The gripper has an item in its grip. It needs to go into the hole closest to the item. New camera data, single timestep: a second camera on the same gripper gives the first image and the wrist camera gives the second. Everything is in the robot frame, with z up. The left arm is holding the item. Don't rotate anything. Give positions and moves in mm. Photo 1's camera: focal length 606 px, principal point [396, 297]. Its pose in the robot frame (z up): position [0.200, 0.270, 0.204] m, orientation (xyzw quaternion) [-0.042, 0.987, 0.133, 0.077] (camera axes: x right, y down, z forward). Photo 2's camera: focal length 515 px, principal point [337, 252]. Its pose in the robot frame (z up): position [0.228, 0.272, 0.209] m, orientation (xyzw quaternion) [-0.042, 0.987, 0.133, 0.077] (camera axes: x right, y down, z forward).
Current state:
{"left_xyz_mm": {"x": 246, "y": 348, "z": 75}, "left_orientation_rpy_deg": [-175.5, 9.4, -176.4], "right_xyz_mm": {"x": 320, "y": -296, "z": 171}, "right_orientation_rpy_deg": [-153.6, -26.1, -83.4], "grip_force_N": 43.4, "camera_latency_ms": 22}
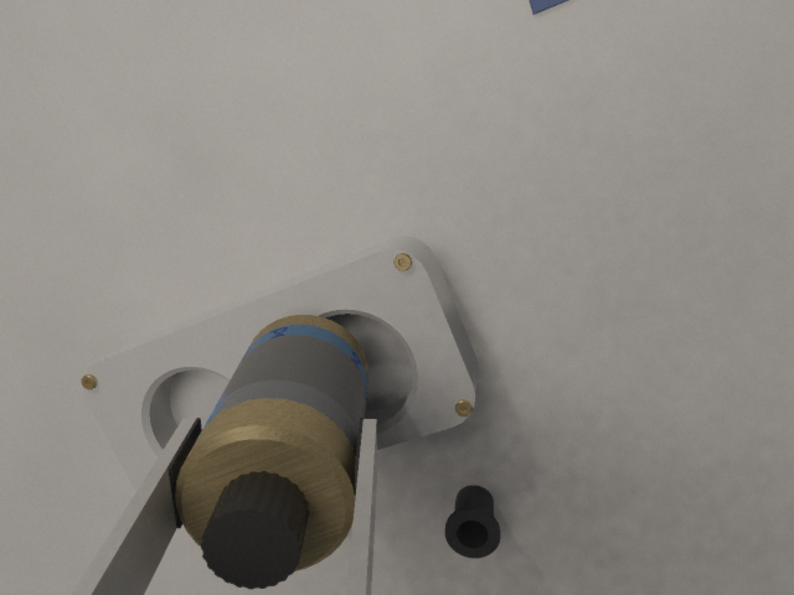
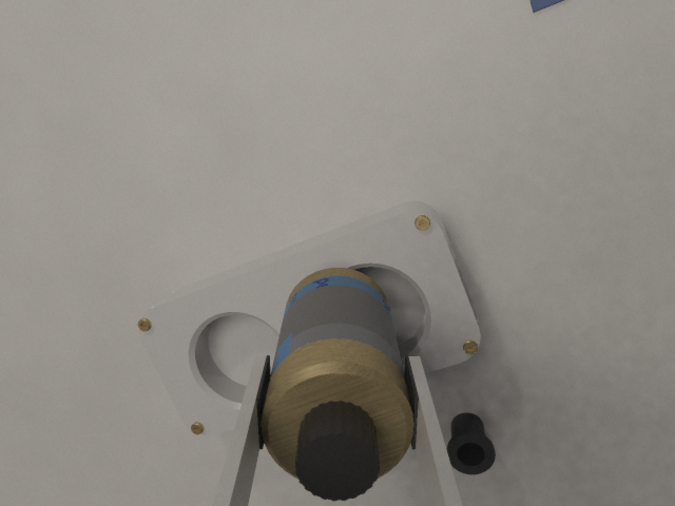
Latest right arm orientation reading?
[-153.6, -26.1, -83.4]

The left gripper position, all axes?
{"x": 246, "y": 348, "z": 75}

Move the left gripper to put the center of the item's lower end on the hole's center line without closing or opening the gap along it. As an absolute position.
{"x": 233, "y": 351, "z": 75}

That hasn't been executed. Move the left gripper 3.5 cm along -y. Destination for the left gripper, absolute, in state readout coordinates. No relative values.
{"x": 246, "y": 313, "z": 75}
